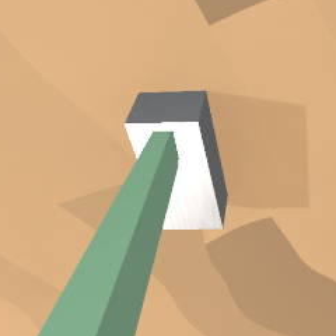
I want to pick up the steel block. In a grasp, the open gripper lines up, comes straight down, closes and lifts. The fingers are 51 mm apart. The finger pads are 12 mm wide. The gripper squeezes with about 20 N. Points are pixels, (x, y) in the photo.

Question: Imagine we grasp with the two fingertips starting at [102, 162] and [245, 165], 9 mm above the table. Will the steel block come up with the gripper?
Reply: Yes
